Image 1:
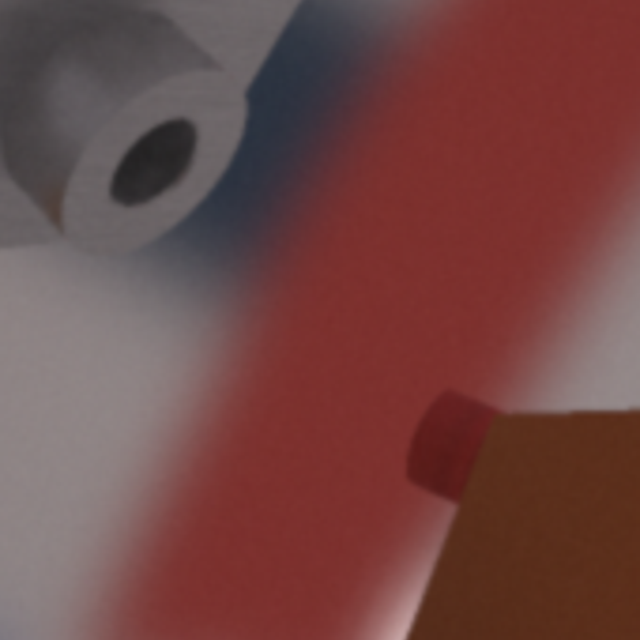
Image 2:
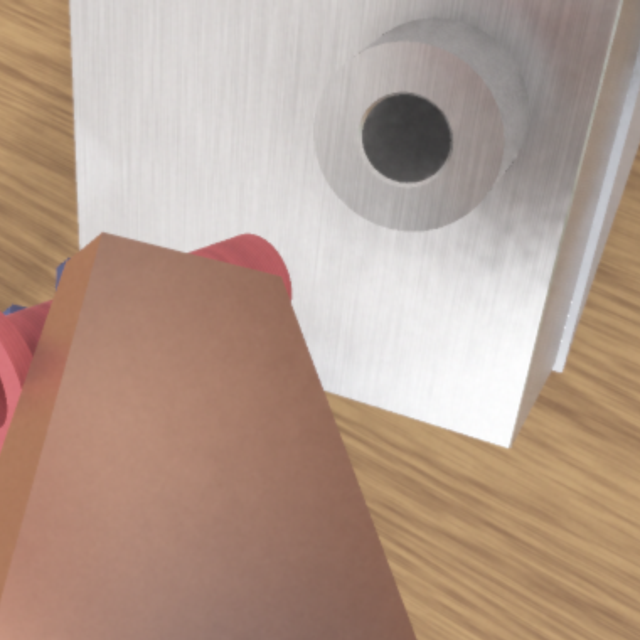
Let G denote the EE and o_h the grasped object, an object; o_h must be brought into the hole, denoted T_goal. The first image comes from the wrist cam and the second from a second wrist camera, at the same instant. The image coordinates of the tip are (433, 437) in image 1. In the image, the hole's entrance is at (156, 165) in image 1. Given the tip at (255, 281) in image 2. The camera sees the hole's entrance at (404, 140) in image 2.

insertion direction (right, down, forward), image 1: [-0.72, -0.67, 0.16]
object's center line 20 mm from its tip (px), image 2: (101, 340)
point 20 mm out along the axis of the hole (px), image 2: (345, 196)
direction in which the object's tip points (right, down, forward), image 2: [0.78, -0.33, 0.52]
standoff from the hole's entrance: 44.1 mm
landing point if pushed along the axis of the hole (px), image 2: (404, 139)
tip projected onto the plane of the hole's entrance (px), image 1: (157, 165)
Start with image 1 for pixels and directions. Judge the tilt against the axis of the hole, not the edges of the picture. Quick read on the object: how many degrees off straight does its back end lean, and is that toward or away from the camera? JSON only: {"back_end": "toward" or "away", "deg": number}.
{"back_end": "toward", "deg": 6.9}
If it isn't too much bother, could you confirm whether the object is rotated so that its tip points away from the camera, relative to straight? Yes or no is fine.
Yes
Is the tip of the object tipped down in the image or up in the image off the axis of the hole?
down
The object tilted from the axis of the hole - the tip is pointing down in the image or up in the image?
down
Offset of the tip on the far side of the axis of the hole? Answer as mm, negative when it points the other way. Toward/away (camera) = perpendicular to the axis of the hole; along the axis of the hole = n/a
0.2
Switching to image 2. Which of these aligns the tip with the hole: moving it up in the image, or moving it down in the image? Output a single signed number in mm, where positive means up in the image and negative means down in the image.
-0.2
